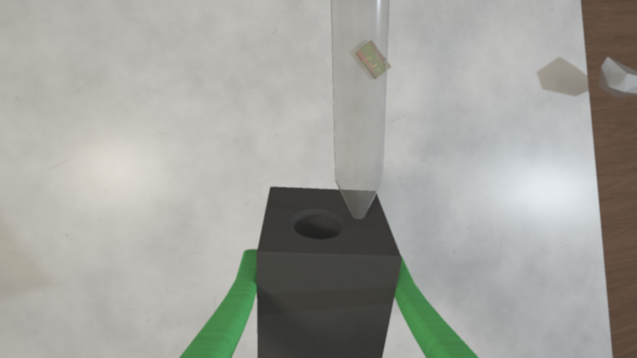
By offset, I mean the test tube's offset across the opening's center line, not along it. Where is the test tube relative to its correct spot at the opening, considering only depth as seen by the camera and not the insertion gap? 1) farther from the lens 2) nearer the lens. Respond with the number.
1
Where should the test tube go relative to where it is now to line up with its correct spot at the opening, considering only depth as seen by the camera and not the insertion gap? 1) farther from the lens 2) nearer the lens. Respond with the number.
2
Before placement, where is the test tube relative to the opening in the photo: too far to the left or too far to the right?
It's too far to the right.
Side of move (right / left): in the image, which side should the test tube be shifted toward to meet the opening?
Left
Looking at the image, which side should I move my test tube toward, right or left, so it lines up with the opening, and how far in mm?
Left, 13.8 mm
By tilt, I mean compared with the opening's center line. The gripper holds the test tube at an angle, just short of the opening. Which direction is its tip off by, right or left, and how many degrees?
Right, 6 degrees
